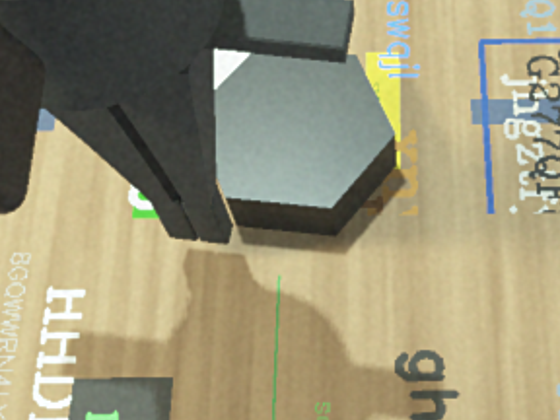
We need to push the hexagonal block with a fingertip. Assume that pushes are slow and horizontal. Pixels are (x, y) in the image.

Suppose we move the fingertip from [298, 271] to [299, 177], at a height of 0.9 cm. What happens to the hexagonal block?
It slides along with almost no turn.
